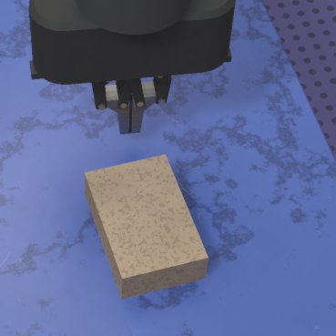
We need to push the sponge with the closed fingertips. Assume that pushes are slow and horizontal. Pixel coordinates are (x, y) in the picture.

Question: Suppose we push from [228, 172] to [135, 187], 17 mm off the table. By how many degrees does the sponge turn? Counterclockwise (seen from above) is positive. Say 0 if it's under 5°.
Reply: 33
